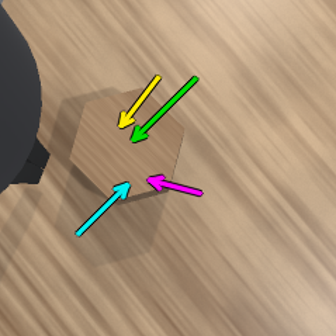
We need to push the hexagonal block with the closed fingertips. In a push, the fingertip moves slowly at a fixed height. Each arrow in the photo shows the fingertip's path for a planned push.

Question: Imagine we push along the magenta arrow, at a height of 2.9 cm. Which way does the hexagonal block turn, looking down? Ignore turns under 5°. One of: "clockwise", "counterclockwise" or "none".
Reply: clockwise

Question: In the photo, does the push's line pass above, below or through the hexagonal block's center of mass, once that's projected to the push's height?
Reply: Below it

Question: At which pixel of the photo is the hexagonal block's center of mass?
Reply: (129, 150)

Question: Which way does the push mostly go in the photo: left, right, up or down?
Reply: left
